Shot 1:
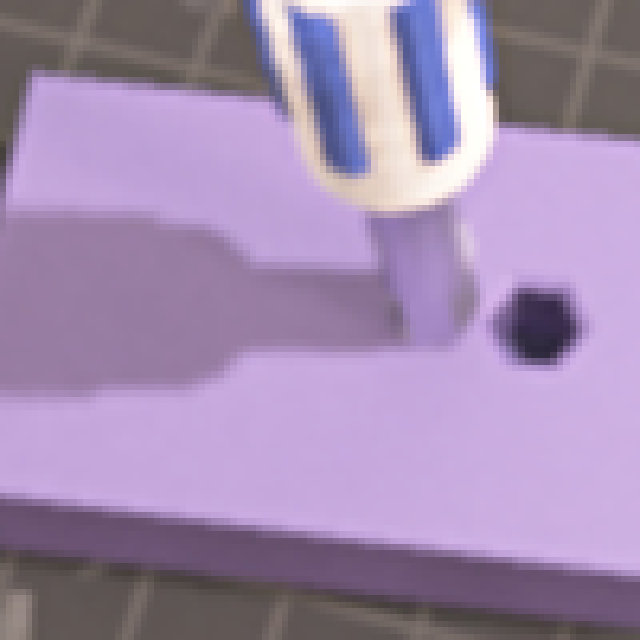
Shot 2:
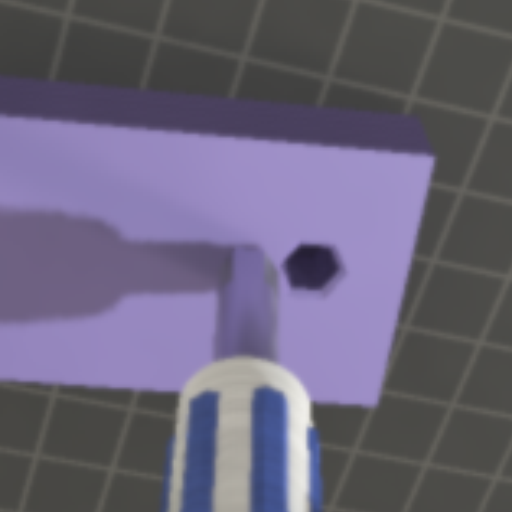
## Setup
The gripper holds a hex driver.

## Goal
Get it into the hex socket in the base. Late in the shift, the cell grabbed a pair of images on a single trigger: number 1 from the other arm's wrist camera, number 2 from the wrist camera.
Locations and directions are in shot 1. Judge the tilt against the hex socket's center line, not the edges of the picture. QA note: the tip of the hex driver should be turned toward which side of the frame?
Left
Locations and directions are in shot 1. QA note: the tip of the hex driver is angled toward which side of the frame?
Right
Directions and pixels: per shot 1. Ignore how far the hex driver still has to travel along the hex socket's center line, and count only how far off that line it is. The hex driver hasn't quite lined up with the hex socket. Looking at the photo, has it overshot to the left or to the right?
It has overshot to the left.
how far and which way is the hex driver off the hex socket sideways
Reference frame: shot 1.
10.0 mm left
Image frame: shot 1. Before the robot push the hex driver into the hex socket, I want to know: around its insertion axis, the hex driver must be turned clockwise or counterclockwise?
Clockwise
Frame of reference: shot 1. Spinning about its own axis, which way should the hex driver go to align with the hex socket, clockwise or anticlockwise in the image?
It should go clockwise.
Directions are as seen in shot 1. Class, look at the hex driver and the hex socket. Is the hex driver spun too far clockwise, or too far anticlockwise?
anticlockwise
